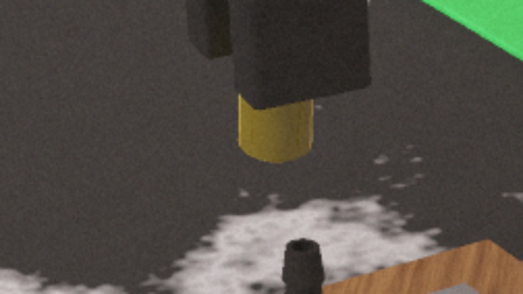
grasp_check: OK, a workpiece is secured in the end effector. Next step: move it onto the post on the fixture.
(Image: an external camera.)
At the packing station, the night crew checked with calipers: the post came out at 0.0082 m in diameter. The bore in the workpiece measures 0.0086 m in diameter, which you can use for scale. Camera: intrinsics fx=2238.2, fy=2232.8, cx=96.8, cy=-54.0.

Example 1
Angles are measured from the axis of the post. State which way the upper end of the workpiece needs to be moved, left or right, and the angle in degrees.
Left, 3 degrees

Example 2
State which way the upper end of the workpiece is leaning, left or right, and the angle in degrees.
Right, 3 degrees

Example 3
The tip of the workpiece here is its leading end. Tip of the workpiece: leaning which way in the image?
Left

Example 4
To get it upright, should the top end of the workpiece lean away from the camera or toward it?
away

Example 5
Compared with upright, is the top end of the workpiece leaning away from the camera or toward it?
toward

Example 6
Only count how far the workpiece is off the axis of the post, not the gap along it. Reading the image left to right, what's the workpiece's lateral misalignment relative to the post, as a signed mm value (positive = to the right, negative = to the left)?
-5 mm

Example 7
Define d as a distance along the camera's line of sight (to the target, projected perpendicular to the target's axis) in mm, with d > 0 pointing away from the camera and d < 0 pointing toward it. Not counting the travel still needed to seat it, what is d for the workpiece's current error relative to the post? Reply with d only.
-1
